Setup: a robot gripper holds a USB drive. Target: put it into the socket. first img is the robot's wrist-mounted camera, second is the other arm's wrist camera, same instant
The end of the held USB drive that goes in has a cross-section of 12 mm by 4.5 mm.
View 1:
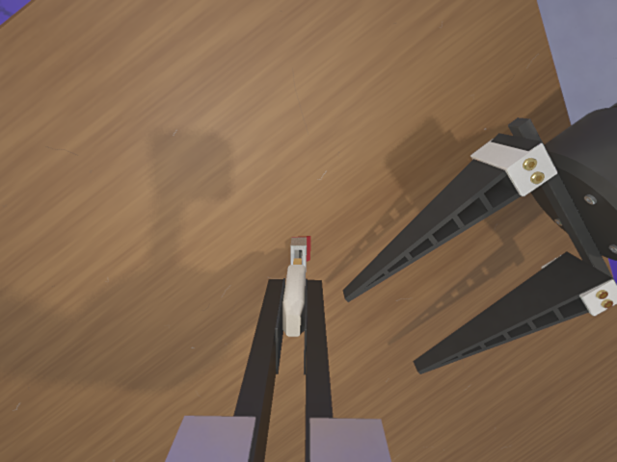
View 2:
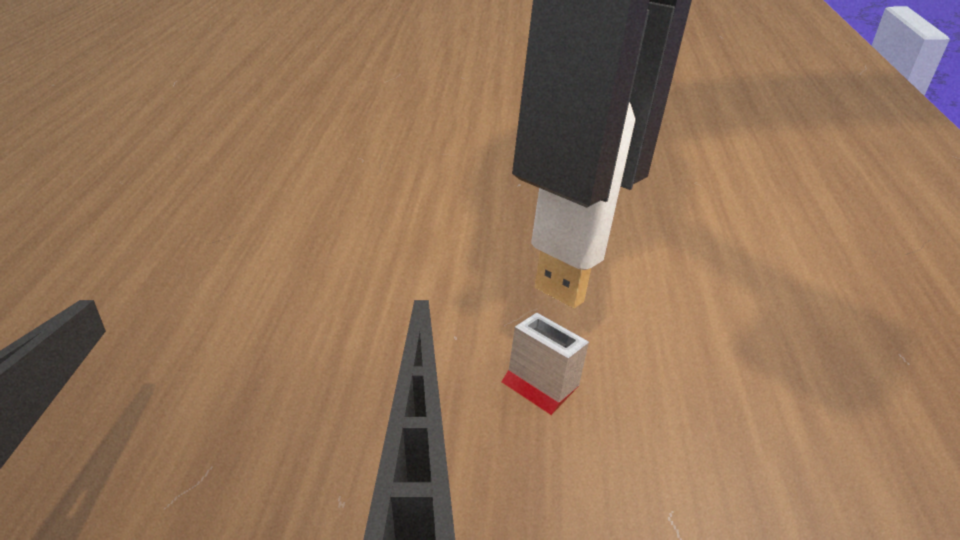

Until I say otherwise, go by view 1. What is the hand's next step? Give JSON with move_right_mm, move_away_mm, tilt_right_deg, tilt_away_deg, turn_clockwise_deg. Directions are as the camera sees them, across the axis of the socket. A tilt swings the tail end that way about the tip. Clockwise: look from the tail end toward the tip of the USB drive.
{"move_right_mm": 0.0, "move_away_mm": 0.0, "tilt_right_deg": 0, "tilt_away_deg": 0, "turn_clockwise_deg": 0}
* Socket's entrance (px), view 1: x=298, y=259
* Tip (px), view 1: x=297, y=268
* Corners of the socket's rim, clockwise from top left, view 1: x=294, y=249, x=302, y=249, x=302, y=269, x=294, y=268
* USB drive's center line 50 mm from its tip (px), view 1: x=293, y=324
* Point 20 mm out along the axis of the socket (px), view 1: x=297, y=275
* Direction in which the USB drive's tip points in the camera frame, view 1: [0.00, -0.33, 0.94]
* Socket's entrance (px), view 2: x=551, y=333
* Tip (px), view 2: x=558, y=294
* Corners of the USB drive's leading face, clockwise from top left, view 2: x=533, y=287, x=544, y=281, x=584, y=302, x=573, y=309
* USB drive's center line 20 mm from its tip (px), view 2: x=572, y=221
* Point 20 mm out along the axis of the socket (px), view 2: x=564, y=265
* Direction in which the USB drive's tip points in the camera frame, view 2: [-0.08, 0.85, 0.52]
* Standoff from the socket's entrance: 12 mm
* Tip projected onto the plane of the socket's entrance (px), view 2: x=551, y=333
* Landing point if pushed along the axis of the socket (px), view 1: x=298, y=259
